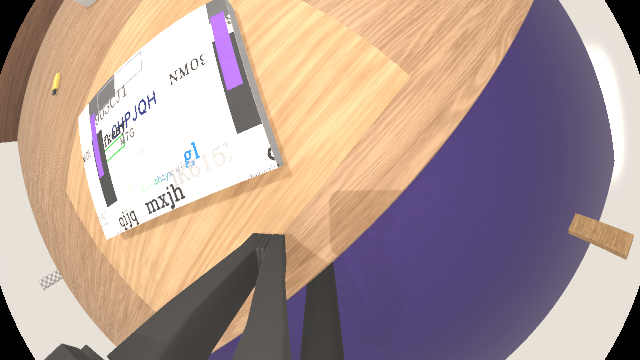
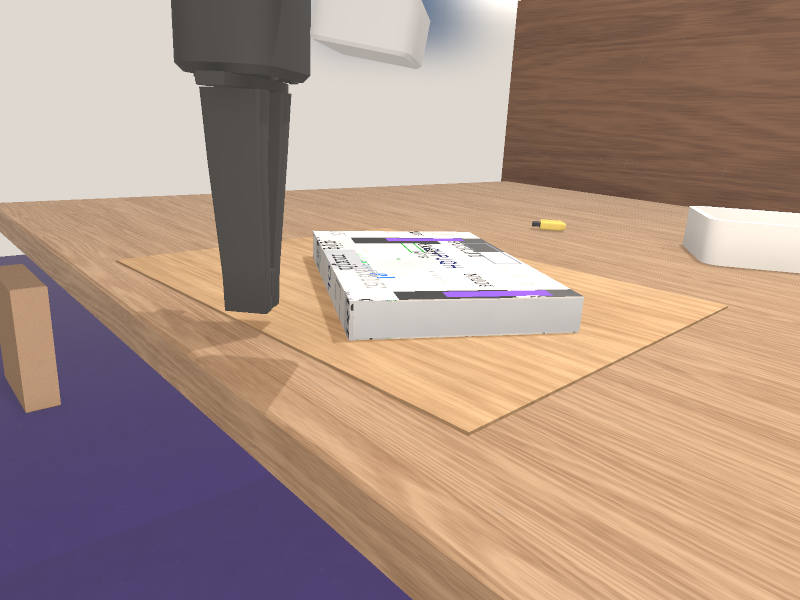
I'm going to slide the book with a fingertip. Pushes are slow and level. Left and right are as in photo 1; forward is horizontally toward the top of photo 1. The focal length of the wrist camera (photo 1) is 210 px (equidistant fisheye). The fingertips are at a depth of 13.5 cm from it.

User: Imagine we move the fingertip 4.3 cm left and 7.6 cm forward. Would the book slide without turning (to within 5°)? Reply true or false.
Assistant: false
